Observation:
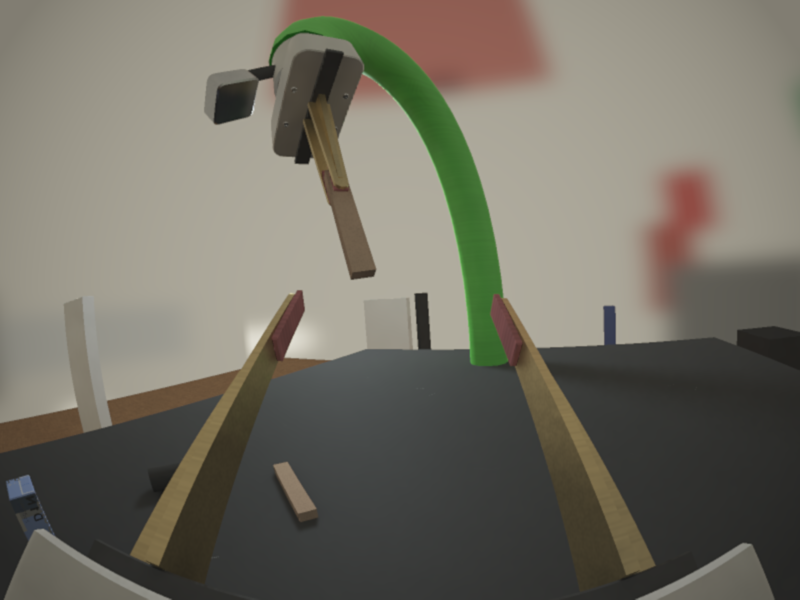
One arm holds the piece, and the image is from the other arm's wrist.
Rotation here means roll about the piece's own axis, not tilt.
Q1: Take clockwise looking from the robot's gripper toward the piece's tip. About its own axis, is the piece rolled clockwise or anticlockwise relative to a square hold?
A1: Clockwise

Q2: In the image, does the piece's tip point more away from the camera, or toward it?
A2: Toward
